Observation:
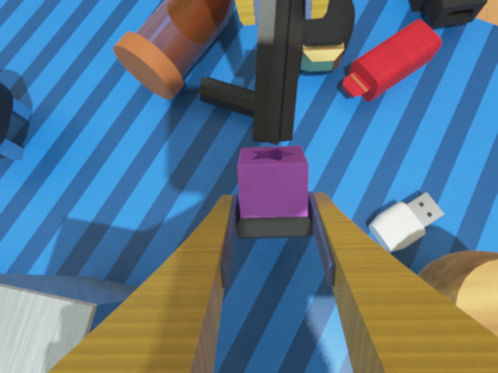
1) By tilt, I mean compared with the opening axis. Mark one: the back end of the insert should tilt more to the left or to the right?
left

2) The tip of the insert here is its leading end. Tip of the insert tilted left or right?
Left
